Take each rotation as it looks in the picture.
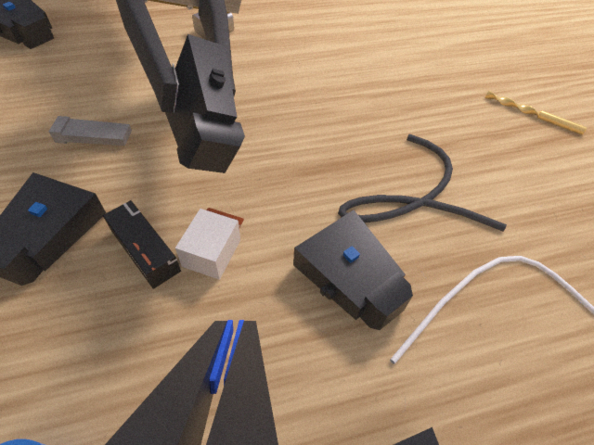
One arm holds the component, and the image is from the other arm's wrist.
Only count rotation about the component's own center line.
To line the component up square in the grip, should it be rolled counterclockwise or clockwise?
counterclockwise
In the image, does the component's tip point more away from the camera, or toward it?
toward
